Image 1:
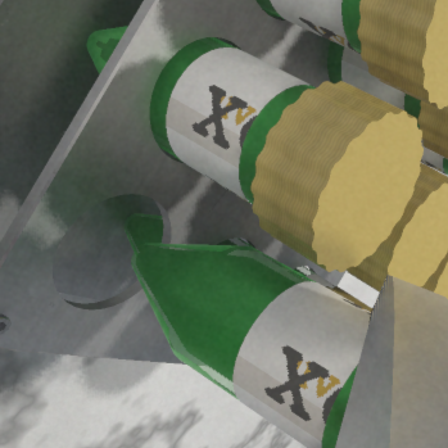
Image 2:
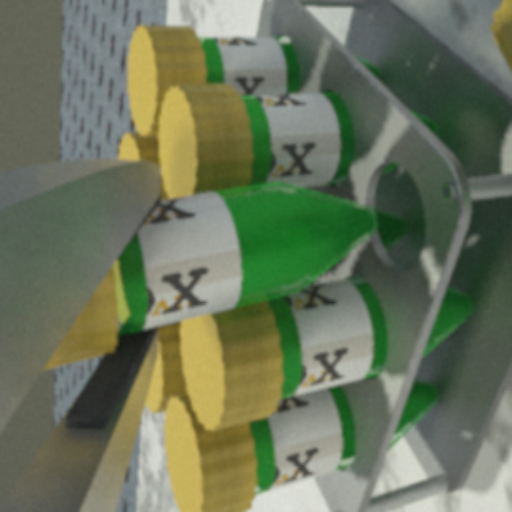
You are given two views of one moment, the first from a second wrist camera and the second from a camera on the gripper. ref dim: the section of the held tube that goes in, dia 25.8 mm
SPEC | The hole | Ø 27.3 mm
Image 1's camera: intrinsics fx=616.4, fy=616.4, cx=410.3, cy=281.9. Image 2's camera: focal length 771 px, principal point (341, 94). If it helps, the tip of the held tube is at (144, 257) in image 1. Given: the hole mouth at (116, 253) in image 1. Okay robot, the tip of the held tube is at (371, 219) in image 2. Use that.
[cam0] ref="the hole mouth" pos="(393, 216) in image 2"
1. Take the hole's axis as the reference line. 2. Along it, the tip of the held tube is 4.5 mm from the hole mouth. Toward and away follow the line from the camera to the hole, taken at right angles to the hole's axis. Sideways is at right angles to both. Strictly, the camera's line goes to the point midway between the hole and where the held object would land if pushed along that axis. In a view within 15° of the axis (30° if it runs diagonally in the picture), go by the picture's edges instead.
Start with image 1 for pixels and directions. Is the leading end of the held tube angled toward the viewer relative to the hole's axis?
no
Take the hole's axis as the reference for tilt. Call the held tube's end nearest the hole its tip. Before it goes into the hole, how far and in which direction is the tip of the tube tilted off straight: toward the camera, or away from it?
2° away from the camera
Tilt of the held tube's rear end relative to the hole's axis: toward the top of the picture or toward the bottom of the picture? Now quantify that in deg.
3° up
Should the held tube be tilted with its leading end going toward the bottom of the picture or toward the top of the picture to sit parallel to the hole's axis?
up
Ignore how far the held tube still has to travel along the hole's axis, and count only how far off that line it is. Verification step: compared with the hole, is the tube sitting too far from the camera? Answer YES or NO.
YES
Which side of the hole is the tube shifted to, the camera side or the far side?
The far side, 2 mm.
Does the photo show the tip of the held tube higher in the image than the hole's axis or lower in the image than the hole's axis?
higher
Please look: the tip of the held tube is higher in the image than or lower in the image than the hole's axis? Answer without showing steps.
higher
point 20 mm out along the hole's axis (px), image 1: (180, 300)
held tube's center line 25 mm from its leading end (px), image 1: (229, 309)
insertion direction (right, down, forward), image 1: [-0.80, -0.48, 0.35]
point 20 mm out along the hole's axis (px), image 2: (321, 226)
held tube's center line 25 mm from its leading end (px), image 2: (278, 238)
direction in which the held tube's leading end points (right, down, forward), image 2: [0.88, -0.09, 0.47]
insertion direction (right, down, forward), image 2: [0.87, -0.03, 0.49]
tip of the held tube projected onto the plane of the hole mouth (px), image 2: (386, 217)
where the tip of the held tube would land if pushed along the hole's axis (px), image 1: (130, 247)
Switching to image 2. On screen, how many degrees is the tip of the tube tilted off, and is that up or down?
3°, up
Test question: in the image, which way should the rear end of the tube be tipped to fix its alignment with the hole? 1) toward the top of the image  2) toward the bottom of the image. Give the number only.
1
